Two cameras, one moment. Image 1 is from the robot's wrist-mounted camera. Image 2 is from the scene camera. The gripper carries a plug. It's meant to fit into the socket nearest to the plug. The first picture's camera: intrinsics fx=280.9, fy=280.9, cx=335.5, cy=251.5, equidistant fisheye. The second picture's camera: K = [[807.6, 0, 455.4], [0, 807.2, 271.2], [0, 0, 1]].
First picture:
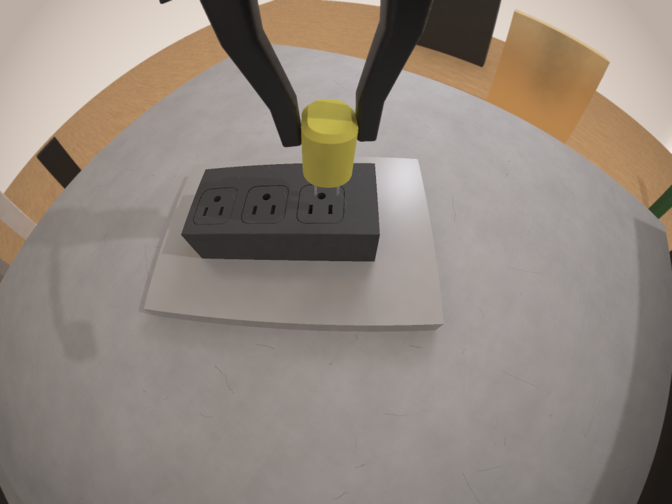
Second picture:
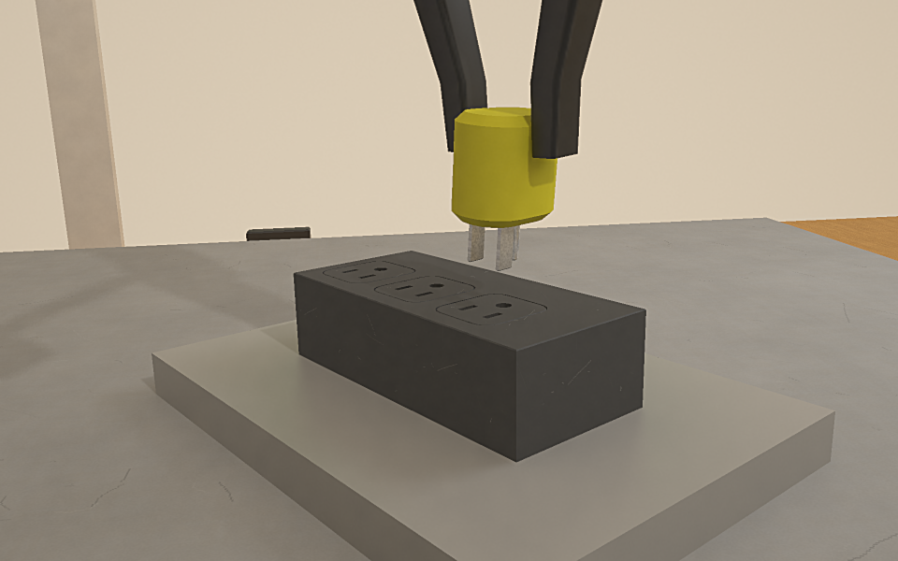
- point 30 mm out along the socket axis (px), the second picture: [490, 223]
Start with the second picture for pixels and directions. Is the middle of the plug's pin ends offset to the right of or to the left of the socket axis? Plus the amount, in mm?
right, 3.0 mm
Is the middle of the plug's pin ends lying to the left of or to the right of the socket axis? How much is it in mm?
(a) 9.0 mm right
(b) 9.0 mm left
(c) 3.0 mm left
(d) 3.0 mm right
d
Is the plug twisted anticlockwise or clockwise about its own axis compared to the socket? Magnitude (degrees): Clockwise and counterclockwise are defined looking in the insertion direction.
anticlockwise, 5°
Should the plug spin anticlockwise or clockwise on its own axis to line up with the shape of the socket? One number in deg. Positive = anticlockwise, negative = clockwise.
-5
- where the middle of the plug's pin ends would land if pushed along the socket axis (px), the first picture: [327, 202]
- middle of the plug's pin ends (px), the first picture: [326, 185]
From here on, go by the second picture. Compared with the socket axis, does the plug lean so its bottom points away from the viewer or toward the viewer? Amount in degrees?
away, 4°
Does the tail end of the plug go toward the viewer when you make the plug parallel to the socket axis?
no
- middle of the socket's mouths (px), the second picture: [491, 308]
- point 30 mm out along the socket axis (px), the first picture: [316, 170]
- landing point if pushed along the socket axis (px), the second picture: [499, 311]
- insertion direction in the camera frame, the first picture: [0.03, 0.47, 0.88]
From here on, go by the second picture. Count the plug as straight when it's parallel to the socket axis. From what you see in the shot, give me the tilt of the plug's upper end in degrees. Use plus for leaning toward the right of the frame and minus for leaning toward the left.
4°
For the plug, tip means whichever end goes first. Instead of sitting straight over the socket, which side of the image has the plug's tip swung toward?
Left
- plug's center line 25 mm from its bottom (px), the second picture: [503, 188]
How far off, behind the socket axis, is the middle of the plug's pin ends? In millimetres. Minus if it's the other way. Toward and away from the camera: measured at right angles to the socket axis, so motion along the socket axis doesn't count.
-3.2
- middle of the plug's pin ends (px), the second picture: [499, 262]
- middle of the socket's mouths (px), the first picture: [320, 202]
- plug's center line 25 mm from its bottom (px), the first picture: [327, 153]
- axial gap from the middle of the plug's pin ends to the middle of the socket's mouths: 17.3 mm
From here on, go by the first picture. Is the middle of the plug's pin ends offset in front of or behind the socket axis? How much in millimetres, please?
in front, 0.6 mm
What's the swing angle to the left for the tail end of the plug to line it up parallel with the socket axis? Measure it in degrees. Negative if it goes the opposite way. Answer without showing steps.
5
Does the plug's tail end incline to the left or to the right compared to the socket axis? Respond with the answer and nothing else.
right
